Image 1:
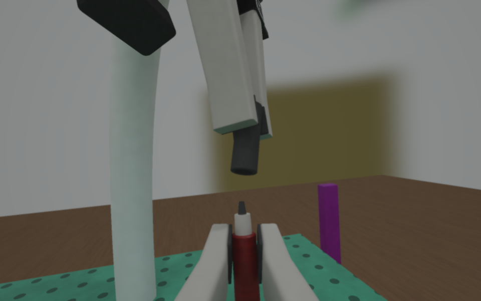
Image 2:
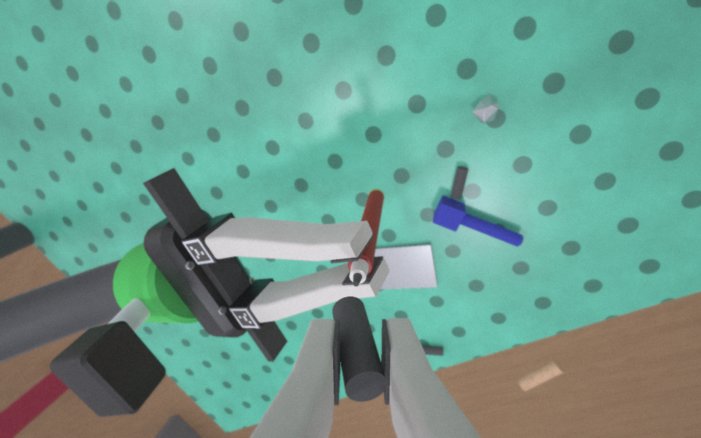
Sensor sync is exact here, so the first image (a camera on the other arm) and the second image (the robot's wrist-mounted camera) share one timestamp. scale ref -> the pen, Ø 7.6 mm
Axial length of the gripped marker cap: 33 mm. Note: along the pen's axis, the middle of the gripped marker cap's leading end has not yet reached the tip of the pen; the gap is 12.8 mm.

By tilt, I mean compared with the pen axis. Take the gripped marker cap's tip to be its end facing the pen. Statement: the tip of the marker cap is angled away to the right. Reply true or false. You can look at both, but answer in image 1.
false
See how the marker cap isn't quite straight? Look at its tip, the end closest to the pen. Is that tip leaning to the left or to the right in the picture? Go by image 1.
Left
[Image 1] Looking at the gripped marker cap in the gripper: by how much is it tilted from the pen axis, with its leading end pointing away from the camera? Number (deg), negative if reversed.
-15
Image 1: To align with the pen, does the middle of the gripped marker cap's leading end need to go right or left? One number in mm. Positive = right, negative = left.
-2
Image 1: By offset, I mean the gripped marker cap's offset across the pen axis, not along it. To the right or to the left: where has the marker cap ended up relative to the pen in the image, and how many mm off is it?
To the right, 2 mm
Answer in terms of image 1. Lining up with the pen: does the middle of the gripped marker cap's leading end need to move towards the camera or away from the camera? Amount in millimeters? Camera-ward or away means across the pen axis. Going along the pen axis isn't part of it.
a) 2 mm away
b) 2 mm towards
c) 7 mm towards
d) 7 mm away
a
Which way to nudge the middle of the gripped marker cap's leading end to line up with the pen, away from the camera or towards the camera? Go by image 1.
Away
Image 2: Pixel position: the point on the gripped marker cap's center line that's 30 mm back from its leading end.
[364, 377]
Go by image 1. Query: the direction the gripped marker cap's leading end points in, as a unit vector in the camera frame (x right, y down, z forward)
[-0.09, 0.93, -0.35]
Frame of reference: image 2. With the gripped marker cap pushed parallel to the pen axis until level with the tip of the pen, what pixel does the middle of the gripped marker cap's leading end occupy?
[353, 289]
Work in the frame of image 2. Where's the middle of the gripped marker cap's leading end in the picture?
[348, 309]
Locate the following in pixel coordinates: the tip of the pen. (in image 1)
[241, 201]
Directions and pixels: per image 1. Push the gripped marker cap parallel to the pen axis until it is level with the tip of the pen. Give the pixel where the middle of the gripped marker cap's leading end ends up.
[245, 201]
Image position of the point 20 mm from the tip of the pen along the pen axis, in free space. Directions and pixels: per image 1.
[238, 156]
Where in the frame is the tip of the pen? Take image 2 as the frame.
[355, 284]
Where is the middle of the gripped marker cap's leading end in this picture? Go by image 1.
[243, 172]
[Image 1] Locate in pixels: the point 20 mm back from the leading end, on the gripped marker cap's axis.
[247, 130]
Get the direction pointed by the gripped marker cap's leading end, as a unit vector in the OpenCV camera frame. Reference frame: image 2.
[-0.17, -0.42, 0.89]
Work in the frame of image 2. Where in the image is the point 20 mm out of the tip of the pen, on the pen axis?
[348, 316]
